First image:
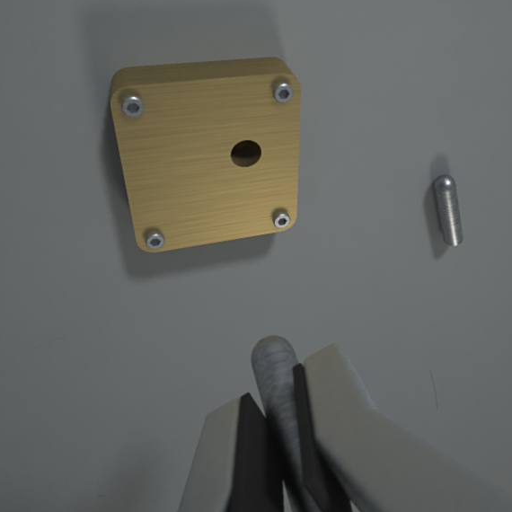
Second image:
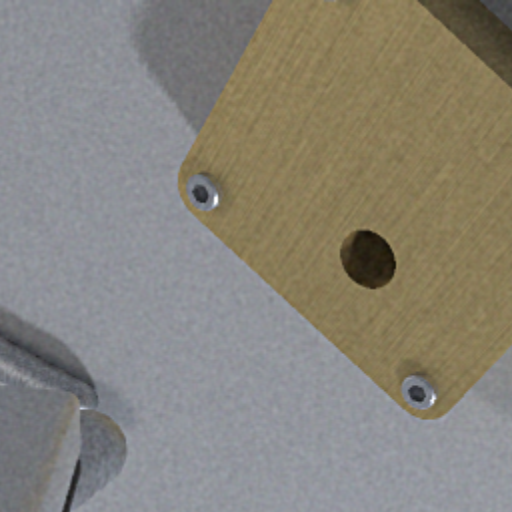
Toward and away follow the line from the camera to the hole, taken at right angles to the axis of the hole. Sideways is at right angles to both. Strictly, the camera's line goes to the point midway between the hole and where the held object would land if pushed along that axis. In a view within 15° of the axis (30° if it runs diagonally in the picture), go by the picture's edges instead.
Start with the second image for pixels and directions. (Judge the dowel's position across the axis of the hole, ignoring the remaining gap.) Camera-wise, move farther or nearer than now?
Farther
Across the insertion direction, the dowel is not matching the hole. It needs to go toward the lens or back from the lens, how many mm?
Back from the lens, 9.3 mm.
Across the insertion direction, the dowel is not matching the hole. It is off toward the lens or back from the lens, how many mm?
Toward the lens, 9.3 mm.
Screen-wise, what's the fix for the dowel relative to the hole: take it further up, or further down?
Take it further down on the screen.
